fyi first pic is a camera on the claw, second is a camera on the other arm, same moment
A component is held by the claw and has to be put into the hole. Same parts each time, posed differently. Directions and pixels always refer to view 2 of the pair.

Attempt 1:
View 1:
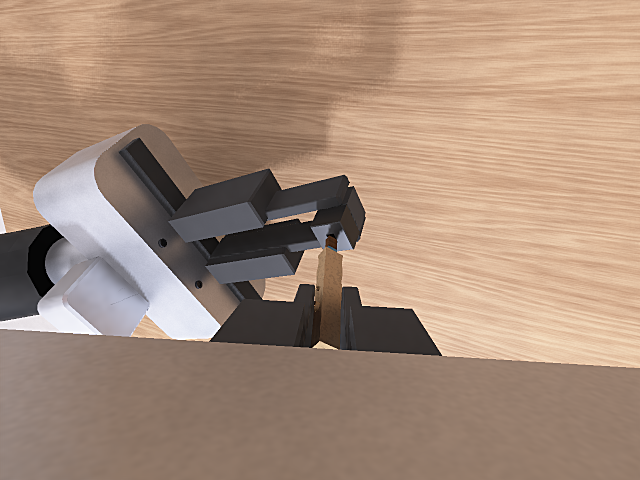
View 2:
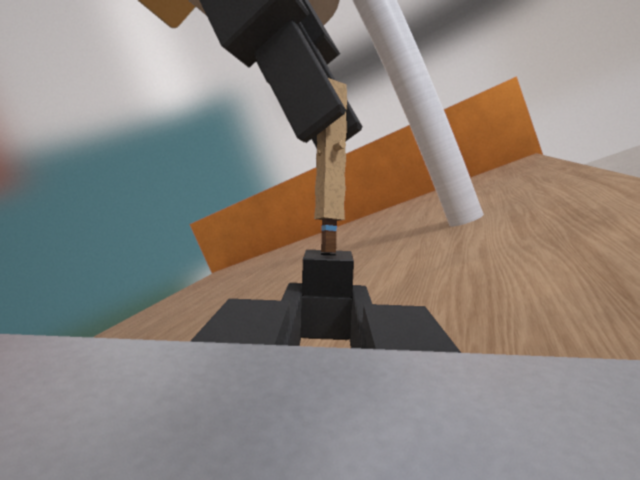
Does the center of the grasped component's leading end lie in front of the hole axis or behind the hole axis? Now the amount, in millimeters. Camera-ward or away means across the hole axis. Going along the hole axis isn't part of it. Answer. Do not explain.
0.0 mm
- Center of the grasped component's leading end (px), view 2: (328, 252)
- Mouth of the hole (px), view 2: (328, 254)

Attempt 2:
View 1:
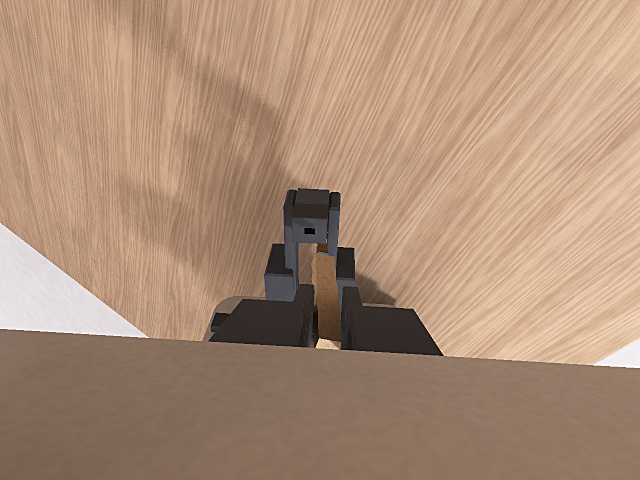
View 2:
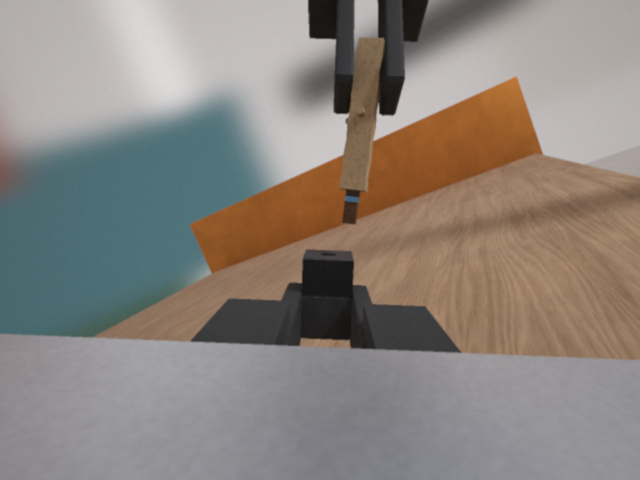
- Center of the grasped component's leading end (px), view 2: (349, 223)
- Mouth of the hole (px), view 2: (328, 254)

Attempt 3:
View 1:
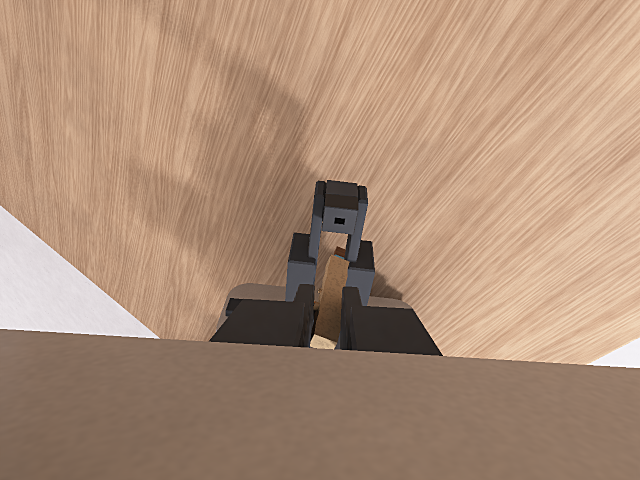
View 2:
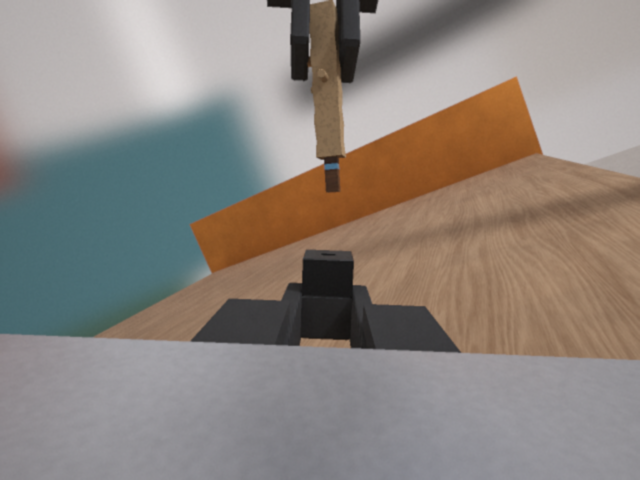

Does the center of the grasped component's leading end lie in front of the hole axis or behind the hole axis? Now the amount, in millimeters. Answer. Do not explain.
In front, 1.3 mm
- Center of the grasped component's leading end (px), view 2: (333, 192)
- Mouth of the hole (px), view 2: (328, 254)
